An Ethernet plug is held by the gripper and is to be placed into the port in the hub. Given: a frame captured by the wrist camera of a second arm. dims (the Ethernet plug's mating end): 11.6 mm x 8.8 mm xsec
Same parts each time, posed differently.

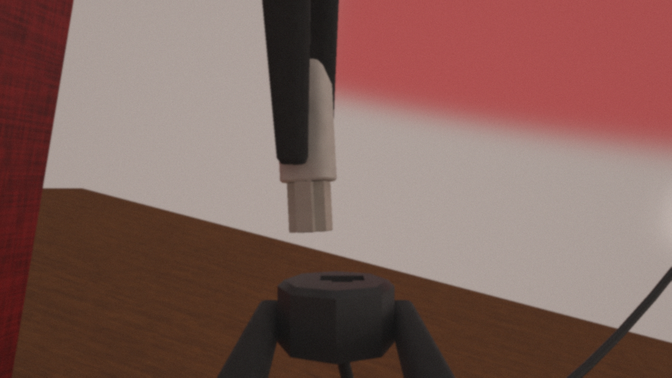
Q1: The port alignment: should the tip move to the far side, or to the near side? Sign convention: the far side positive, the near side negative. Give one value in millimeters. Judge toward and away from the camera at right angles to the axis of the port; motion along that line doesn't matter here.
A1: -10
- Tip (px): (311, 231)
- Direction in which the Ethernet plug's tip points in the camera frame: [0.05, 1.00, -0.05]

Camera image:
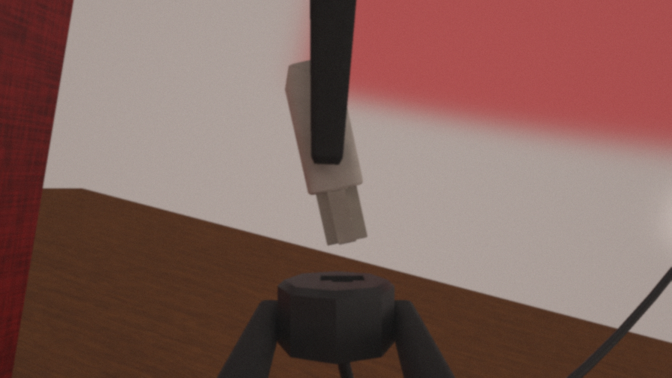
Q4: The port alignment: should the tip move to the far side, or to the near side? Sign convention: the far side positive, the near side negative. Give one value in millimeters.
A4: -4
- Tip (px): (347, 239)
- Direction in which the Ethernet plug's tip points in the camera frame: [0.21, 0.97, 0.08]

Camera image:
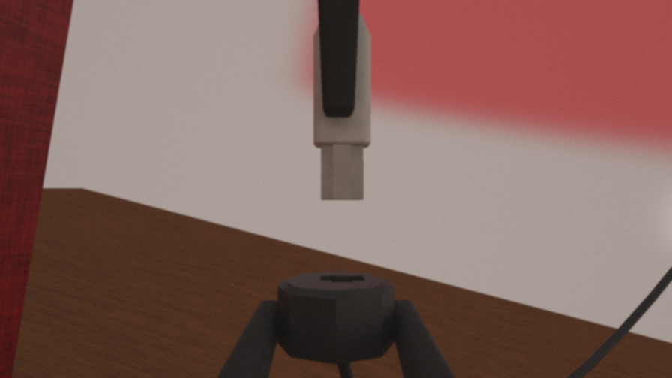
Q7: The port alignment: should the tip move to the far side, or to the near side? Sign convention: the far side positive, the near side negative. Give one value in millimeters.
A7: 0
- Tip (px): (342, 200)
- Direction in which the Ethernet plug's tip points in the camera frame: [0.00, 1.00, -0.02]

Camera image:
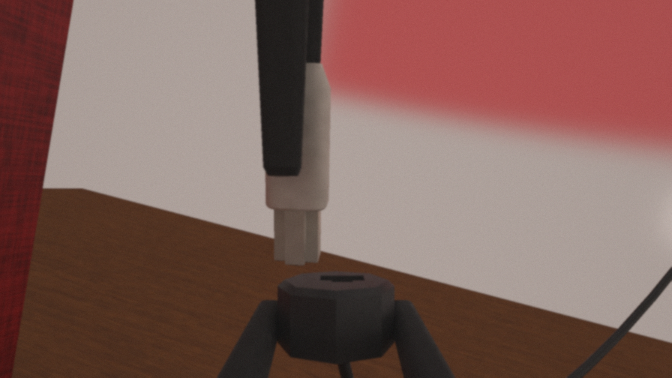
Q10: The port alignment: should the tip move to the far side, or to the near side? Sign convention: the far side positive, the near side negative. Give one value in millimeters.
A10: 2
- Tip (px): (297, 257)
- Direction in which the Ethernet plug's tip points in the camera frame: [-0.02, 0.97, 0.25]

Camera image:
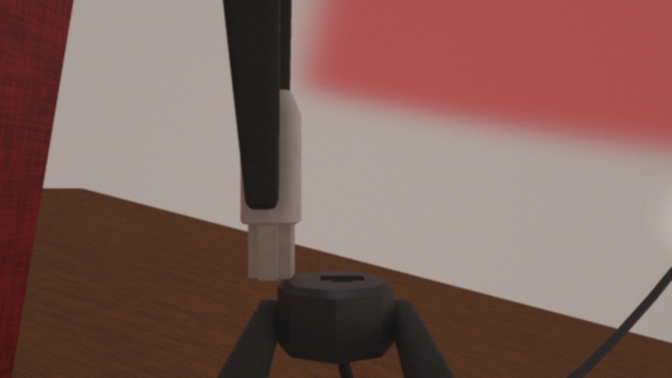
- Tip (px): (271, 276)
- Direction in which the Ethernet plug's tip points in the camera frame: [0.00, 1.00, 0.02]

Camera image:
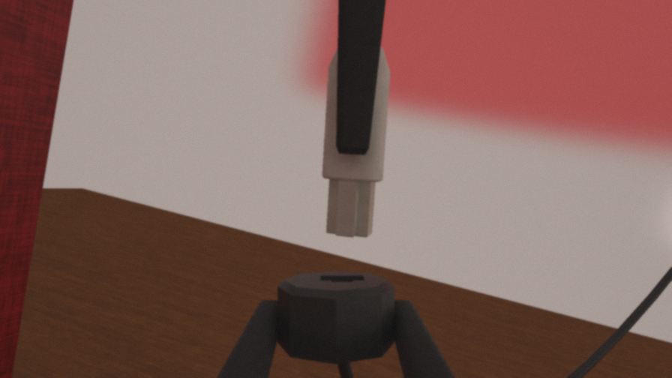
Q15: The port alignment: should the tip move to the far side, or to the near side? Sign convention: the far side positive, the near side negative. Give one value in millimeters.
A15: 0
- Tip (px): (349, 233)
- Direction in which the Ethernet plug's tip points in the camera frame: [-0.06, 1.00, 0.07]

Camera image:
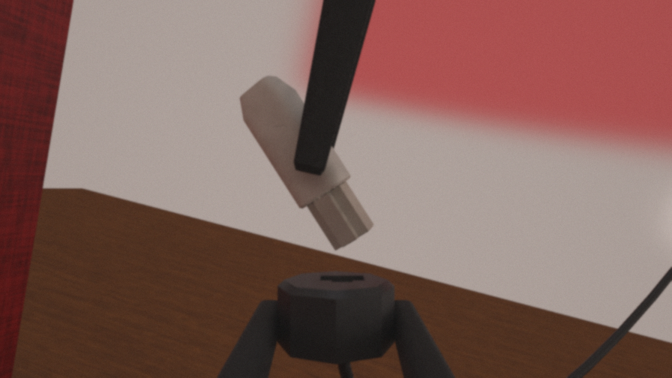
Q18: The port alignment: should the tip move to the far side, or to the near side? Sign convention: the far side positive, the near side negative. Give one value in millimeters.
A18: -2
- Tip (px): (355, 238)
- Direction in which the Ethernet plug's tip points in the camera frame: [0.54, 0.84, -0.02]

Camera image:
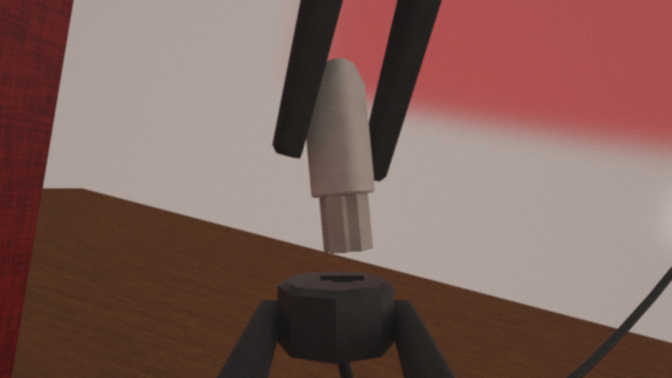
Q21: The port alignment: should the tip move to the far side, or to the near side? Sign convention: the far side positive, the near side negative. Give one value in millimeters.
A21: 3
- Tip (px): (348, 250)
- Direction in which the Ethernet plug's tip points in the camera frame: [0.09, 0.99, -0.04]
